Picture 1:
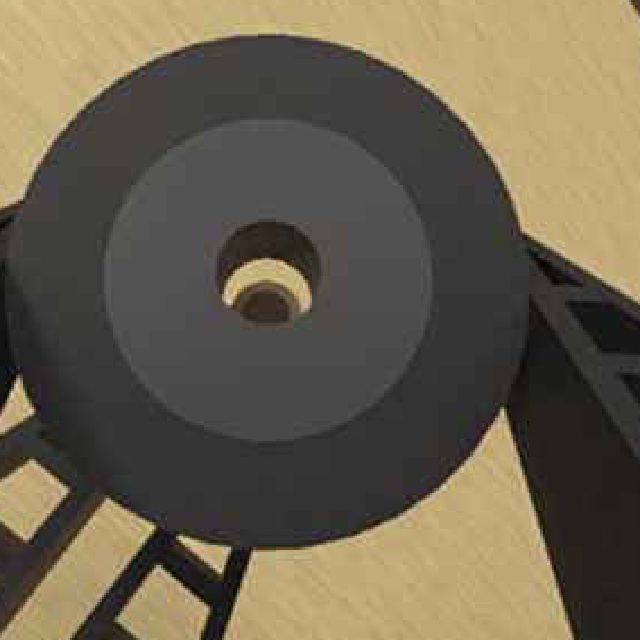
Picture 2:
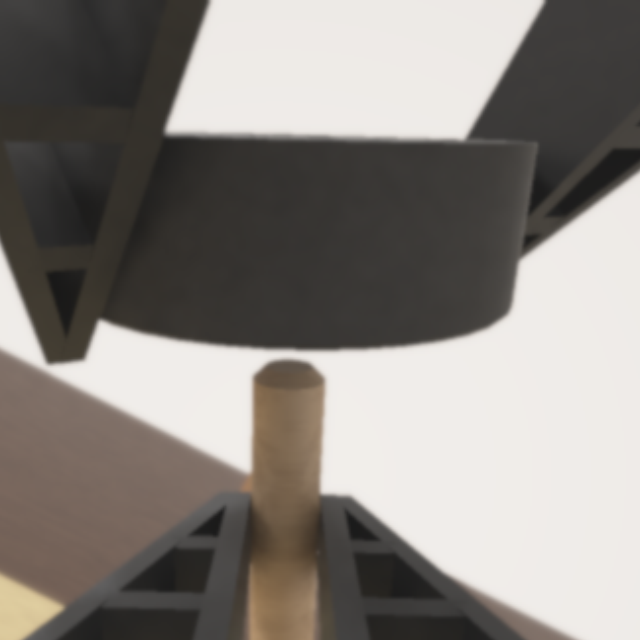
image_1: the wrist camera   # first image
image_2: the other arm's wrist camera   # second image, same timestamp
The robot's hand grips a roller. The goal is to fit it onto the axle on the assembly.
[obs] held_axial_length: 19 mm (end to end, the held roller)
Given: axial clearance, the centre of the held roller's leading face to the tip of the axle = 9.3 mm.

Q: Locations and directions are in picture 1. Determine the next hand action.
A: It's lined up and straight, so guide it straight on.
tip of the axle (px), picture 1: (266, 314)
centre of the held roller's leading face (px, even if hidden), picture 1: (266, 302)
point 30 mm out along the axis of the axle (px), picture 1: (269, 267)
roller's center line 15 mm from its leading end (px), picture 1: (268, 278)
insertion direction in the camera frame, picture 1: [-0.02, 0.26, 0.96]
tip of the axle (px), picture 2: (289, 365)
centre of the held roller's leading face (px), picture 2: (291, 295)
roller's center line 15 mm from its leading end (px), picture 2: (295, 168)
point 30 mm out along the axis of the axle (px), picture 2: (296, 115)
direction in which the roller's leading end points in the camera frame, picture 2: [-0.02, 0.91, 0.42]
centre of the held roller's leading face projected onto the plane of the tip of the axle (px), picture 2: (289, 365)
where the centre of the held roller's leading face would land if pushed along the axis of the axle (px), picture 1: (266, 314)
